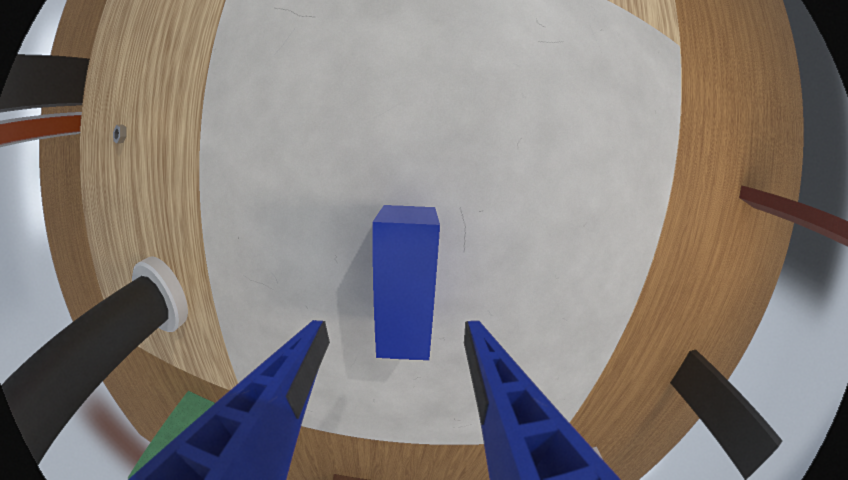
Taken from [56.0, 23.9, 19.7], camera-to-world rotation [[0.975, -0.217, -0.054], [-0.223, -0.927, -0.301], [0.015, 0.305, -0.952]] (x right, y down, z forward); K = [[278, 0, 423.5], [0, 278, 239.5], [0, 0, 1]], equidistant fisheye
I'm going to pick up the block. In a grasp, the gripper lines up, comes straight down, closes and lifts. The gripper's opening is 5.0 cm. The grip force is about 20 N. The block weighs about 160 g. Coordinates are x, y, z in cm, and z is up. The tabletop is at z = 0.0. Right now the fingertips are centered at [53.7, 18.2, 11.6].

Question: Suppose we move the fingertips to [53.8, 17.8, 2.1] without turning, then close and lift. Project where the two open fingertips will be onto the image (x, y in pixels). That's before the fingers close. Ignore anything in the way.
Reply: [371, 251] and [445, 250]

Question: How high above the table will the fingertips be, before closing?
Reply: 2.1 cm

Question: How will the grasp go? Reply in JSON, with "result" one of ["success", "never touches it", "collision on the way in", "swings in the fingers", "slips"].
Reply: {"result": "success"}

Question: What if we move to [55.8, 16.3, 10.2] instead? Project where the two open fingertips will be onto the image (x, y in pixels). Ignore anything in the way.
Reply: [398, 340] and [512, 335]

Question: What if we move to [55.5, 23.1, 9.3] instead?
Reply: [345, 181] and [477, 179]

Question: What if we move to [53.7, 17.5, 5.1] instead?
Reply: [364, 275] and [450, 274]

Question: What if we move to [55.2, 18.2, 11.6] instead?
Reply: [365, 326] and [504, 322]
